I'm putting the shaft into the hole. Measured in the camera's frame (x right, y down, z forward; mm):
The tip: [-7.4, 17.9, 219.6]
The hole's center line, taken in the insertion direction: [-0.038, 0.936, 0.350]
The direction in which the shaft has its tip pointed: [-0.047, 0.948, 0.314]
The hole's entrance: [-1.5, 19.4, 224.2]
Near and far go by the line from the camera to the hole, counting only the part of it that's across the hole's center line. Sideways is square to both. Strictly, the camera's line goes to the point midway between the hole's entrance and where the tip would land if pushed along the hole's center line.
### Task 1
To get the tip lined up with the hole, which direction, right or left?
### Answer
right

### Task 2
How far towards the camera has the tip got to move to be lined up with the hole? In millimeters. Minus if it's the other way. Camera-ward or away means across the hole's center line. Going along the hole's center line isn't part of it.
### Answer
-3.7

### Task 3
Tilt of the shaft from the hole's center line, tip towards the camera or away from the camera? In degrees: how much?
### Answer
towards, 2°

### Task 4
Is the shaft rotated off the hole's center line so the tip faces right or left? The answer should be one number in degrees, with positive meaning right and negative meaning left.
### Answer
0
